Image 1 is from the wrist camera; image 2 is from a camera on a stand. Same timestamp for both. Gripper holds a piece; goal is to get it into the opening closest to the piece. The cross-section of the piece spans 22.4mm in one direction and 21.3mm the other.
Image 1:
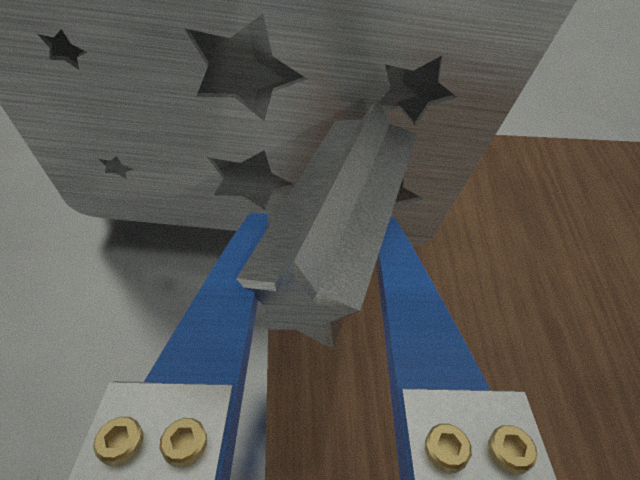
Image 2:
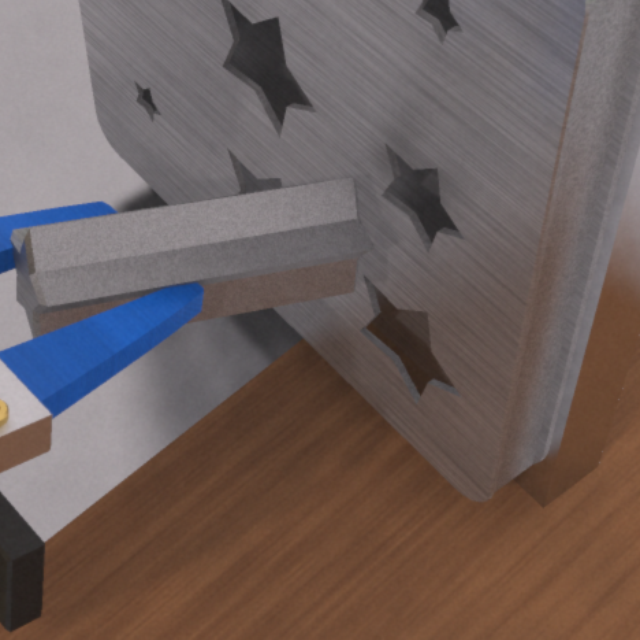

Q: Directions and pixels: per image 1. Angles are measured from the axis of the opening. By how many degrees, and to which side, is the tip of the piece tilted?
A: 12.6° to the right
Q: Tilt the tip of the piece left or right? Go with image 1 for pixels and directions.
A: Left
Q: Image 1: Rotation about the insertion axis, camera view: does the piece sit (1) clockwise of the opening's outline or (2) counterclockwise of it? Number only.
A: 2
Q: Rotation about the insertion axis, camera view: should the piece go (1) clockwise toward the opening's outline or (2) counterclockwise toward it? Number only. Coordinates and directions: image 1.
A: 1
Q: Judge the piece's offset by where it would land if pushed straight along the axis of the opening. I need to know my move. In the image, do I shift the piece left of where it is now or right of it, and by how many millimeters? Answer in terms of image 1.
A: Right of it, 11.3 mm
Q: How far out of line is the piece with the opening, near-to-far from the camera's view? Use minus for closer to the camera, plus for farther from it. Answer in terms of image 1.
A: +6.6 mm
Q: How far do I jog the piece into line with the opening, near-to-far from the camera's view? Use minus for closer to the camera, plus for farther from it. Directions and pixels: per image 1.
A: -6.6 mm
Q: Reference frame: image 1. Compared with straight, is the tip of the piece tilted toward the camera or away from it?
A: The tip is tilted 16.2° away from the camera.
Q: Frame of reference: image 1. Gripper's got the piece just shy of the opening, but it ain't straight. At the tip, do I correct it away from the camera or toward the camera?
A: Toward
